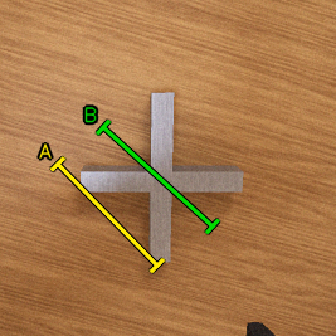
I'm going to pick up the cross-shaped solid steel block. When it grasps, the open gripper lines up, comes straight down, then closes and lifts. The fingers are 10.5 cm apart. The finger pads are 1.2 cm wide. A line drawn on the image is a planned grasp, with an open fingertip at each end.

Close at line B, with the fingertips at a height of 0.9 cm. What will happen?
It's held firmly, and lifts cleanly.
